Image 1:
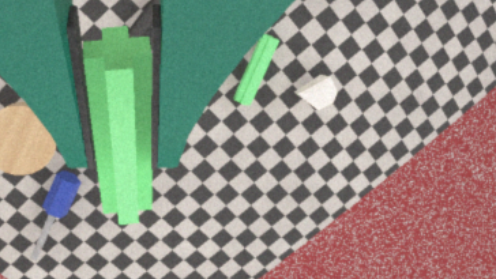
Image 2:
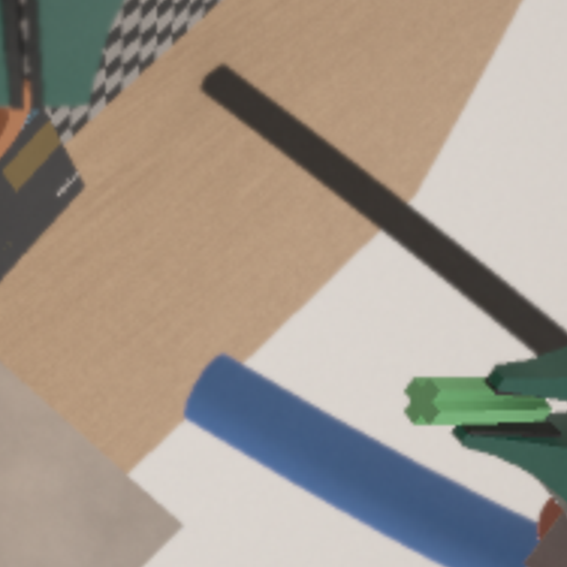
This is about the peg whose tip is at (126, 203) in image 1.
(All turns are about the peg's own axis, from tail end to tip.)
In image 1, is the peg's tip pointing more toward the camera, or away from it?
away
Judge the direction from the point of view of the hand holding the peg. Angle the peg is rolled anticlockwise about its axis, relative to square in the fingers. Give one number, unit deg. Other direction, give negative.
6
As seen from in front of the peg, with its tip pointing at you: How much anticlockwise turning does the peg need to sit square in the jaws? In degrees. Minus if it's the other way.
6
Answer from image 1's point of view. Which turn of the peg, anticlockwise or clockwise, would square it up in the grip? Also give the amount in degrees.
6 degrees clockwise
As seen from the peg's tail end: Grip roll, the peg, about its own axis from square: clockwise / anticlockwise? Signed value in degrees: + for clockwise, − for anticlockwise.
-6
